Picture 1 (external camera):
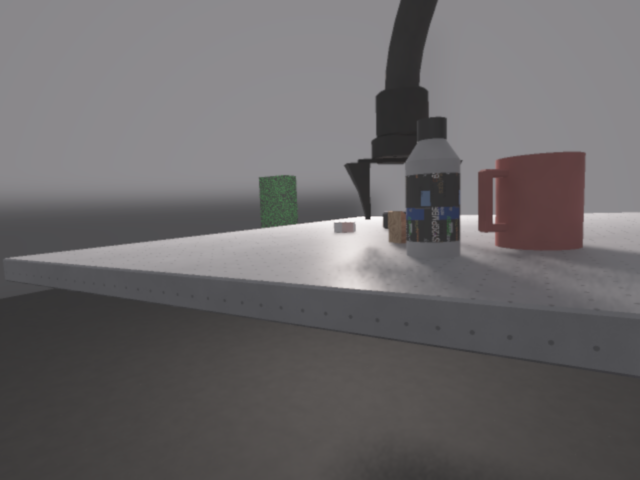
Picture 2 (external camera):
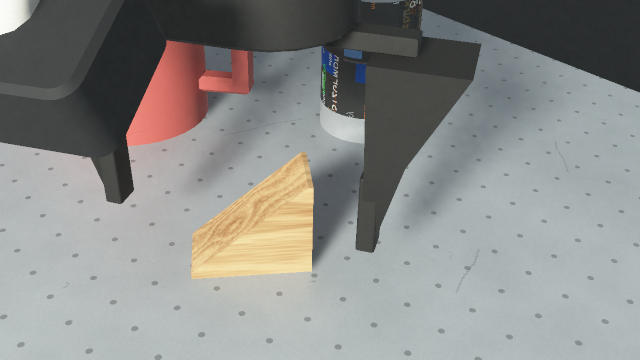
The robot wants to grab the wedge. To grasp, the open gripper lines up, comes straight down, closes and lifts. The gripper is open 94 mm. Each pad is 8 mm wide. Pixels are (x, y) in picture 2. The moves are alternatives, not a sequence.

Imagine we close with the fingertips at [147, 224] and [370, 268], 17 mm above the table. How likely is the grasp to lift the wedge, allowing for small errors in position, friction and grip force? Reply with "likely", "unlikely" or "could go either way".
unlikely

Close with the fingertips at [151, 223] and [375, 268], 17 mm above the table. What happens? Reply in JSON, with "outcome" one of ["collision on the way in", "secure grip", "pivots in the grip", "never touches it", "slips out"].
{"outcome": "slips out"}
